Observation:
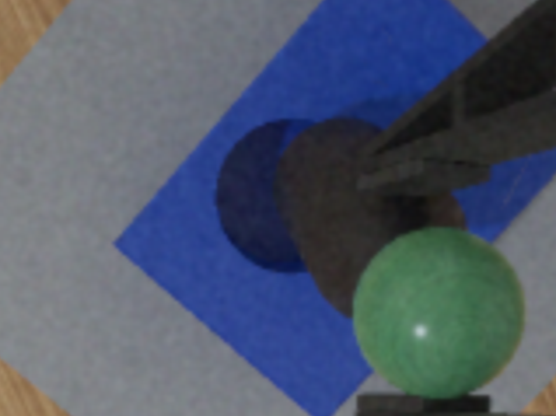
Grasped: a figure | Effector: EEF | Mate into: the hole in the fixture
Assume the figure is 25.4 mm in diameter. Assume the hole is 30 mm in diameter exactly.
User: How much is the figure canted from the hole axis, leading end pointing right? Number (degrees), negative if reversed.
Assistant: -5.8
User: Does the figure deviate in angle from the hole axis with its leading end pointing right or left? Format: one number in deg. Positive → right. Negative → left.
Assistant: -5.8
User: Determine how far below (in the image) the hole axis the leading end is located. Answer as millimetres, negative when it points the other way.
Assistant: -2.7
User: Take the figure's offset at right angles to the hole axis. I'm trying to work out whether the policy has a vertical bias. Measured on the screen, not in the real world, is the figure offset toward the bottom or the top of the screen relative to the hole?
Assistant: Top
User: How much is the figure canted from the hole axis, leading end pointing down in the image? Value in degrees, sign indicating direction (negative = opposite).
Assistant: -13.6
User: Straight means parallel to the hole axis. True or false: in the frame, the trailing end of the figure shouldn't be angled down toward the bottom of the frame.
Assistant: True
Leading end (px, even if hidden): (339, 184)
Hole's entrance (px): (292, 197)
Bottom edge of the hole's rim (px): (291, 273)
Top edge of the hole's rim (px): (292, 118)
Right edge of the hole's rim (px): (368, 197)
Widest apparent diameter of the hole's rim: 156 px
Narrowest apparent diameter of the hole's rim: 152 px
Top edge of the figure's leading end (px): (344, 119)
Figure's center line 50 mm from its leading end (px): (411, 278)
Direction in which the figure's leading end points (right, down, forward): [-0.14, -0.43, 0.89]
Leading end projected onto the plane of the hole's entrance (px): (335, 183)
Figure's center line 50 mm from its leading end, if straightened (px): (380, 196)
